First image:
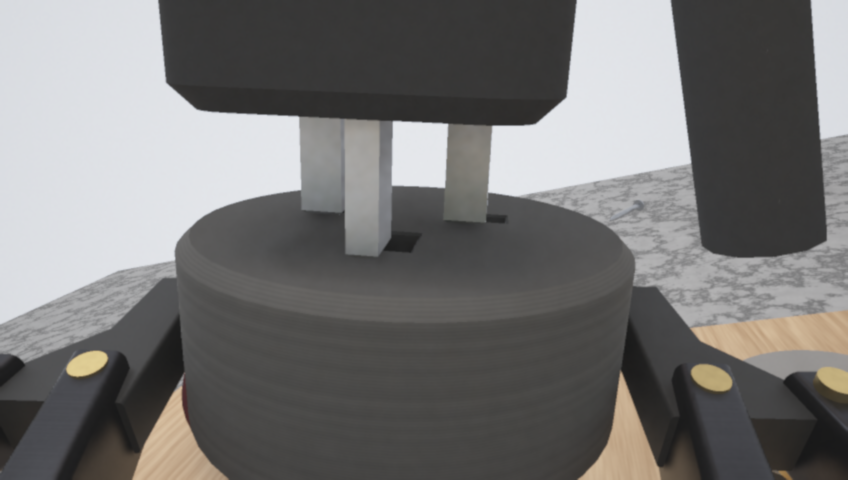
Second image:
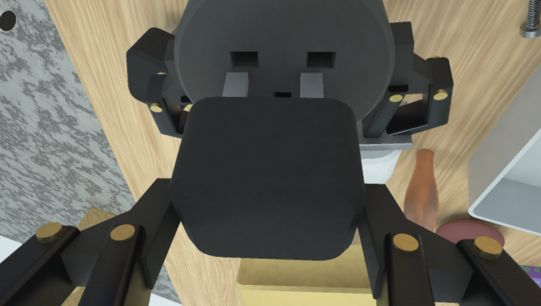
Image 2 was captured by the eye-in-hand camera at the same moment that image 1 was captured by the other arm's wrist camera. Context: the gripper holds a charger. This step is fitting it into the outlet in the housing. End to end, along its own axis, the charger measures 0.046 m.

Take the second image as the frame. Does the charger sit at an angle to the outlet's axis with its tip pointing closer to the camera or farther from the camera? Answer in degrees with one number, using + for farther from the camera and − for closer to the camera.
-1.4
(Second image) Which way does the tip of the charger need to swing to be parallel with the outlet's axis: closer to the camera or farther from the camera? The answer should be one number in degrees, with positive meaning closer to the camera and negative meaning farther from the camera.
-1.4
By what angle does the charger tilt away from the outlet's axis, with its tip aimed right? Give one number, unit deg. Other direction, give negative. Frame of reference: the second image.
-0.2
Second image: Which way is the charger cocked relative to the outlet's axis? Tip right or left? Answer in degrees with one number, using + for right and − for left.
-0.2
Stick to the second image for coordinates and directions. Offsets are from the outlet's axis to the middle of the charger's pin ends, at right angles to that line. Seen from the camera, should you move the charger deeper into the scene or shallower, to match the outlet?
Shallower
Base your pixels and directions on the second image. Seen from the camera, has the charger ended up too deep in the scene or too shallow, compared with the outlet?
Too deep
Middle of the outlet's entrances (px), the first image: (405, 227)
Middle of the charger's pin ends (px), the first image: (381, 232)
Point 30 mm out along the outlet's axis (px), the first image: (411, 10)
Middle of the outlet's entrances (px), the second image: (282, 85)
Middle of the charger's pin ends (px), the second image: (275, 100)
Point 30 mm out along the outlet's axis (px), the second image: (279, 161)
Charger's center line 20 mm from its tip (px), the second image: (272, 148)
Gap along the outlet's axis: 0 mm
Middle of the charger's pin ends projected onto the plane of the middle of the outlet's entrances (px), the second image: (275, 99)
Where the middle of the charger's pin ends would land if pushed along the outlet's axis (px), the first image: (381, 235)
